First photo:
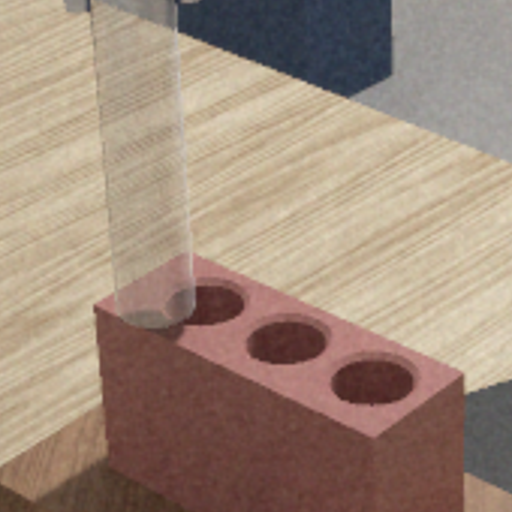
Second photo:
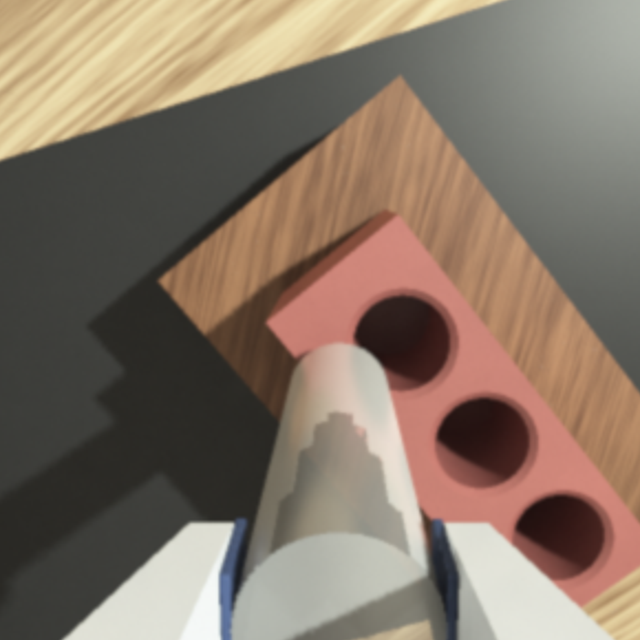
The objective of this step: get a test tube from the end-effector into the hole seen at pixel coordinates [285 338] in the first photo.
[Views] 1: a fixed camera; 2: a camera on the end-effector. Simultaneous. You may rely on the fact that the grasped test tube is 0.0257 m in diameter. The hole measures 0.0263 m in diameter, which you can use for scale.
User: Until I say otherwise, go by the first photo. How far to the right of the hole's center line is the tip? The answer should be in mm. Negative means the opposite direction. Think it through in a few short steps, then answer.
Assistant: Tip at (155, 308), hole at (285, 338)
Gap along the axis ≈ 6.1 mm
Pushed straight in, it lands at (157, 324)
Its miss has a component of 127.5 px left
Scale that way ≈ 3.1 px/mm
Offset = 127.5 / 3.1 = 41.1 mm
Final answer: -41.1
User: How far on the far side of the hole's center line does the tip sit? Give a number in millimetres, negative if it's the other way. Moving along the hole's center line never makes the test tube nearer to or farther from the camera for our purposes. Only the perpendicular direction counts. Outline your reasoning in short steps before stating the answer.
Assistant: The first photo: tip at (155, 308), hole at (285, 338)
The second photo: tip at (339, 390), hole at (483, 445)
Let g be the gap along the axis, d the offset away from the first photo's camera, and s the offset to the right in the first photo
s ≈ -41.1 mm
In the first photo it looks 11.3 mm out along the axis: 0.84 g + 0.55 d + 0.02 s = 11.3
In the second photo it looks -30.6 mm out along the axis: 0.33 g - 0.76 d + 0.56 s = -30.6
Solving: g = 6.1 mm, d = 12.6 mm
Final answer: 12.6
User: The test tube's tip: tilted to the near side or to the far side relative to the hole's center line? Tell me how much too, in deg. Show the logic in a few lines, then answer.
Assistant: If it were straight, the test tube would be seen about 58° from end-on
It's seen about 58° from end-on
Its back end leans 58 - 58 = 0°
Final answer: 0°
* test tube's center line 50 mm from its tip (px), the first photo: (145, 173)
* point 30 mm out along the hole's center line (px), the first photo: (282, 258)
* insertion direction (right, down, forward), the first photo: [0.02, 0.87, 0.49]
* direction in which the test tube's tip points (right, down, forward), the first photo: [0.02, 0.87, 0.49]
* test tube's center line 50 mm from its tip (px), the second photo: (339, 445)
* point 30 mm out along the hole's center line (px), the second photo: (503, 481)
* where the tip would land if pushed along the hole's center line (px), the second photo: (339, 385)
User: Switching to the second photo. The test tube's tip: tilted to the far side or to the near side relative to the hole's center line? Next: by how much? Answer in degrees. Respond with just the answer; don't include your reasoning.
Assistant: 0°
